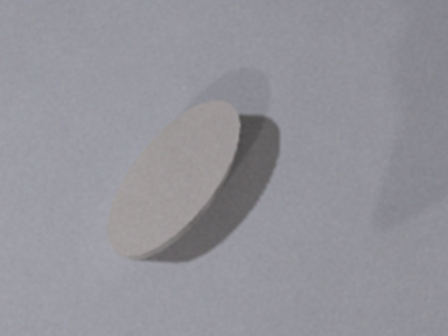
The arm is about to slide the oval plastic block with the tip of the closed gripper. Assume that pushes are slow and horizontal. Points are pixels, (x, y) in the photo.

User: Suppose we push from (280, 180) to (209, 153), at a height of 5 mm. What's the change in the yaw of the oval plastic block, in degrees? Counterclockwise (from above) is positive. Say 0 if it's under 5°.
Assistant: 24
